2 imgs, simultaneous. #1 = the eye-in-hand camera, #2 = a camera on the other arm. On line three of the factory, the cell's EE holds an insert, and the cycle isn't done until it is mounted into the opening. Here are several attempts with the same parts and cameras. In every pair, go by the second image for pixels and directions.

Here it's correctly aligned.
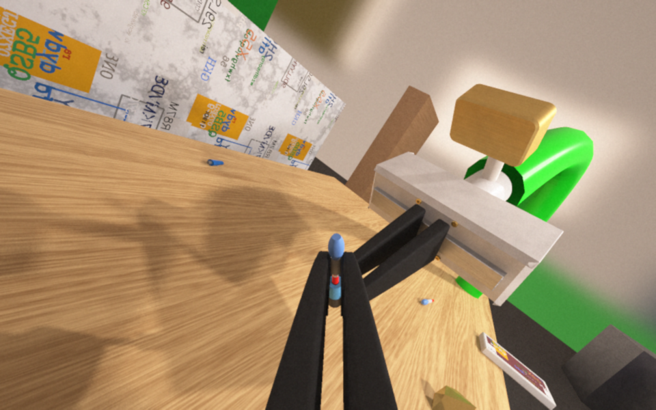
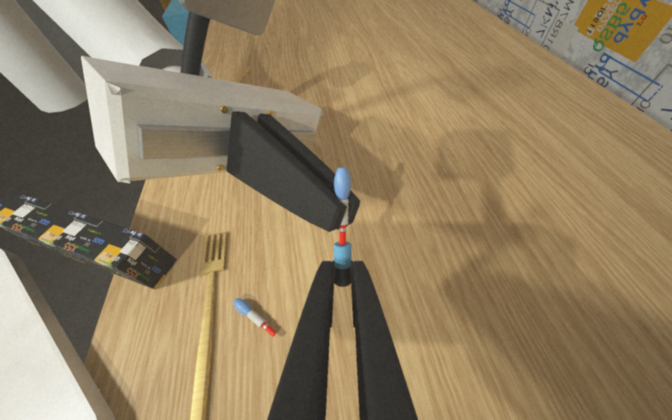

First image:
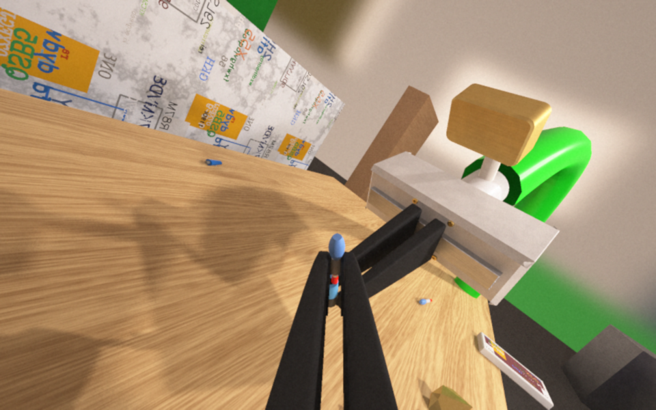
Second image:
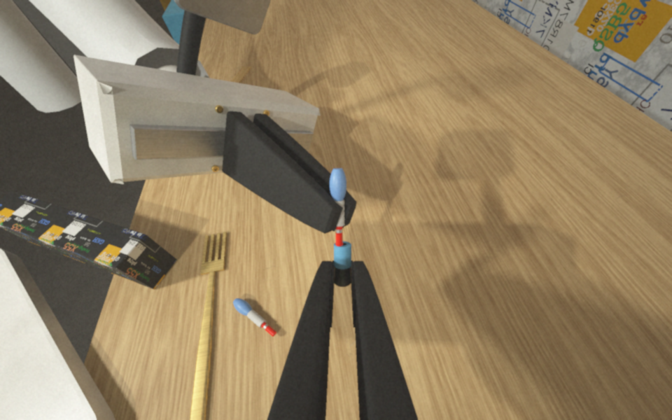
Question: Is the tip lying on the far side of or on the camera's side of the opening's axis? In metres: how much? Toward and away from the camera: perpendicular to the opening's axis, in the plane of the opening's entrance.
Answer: camera's side, 0.0018 m

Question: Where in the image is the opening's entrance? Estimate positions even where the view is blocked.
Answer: [342, 244]

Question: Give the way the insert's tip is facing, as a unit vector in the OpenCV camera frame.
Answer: [0.01, 0.96, 0.27]

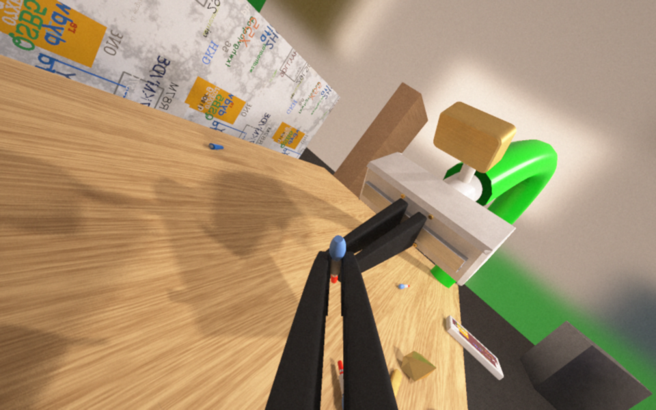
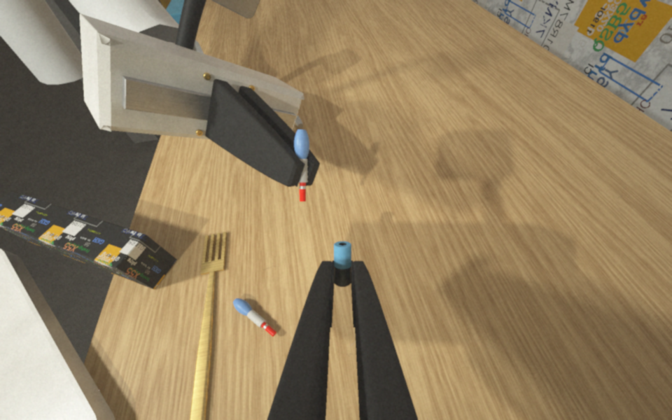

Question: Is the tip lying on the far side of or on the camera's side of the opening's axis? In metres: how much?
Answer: far side, 0.0217 m

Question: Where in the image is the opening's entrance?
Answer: [342, 244]

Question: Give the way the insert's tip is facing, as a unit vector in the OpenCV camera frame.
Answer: [-0.02, 0.97, 0.22]

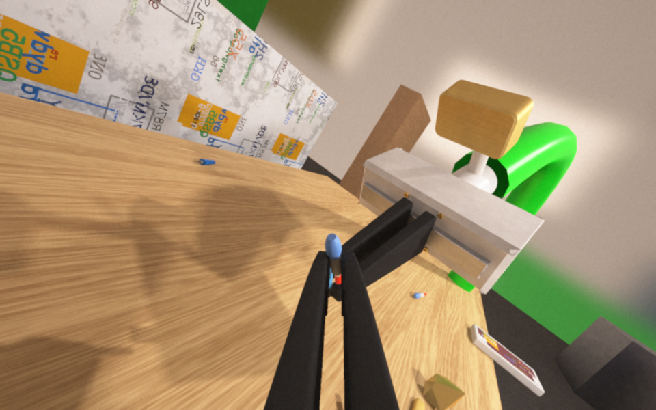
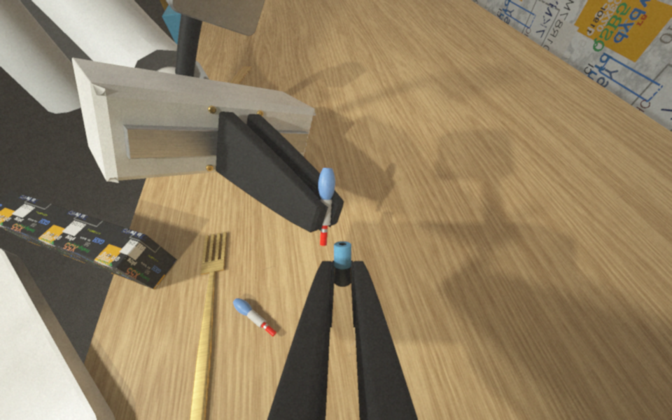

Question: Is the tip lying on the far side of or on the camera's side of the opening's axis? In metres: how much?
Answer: camera's side, 0.0017 m

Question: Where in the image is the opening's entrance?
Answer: [342, 244]

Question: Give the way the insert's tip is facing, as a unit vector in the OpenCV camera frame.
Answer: [-0.07, 0.98, 0.18]
